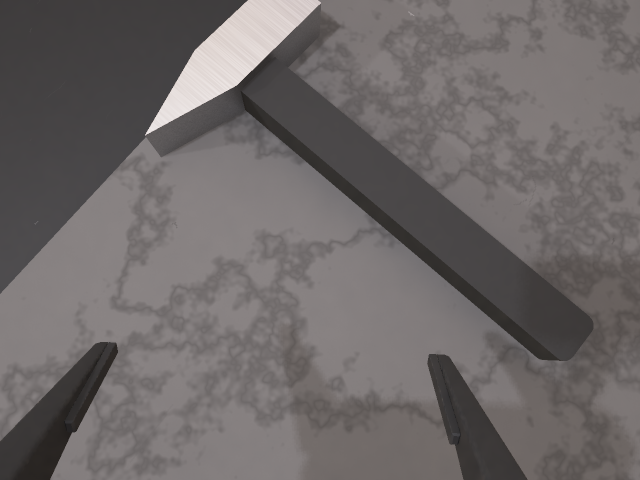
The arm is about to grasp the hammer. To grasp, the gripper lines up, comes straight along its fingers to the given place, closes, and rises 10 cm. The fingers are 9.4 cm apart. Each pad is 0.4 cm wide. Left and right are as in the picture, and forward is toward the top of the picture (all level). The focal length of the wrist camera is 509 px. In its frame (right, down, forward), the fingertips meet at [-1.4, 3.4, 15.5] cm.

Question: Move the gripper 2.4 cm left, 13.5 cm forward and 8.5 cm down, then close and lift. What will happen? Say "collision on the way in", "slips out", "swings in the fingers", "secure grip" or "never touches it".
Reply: never touches it

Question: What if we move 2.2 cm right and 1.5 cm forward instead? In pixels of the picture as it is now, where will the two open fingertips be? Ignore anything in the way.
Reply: [192, 296] and [494, 308]

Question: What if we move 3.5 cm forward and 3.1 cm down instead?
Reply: [155, 251] and [404, 261]

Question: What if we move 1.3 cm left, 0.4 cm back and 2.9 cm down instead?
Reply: [107, 358] and [371, 368]

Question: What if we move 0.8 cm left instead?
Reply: [92, 346] and [402, 358]

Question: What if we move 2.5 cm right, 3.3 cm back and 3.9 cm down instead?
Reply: [218, 440] and [474, 448]
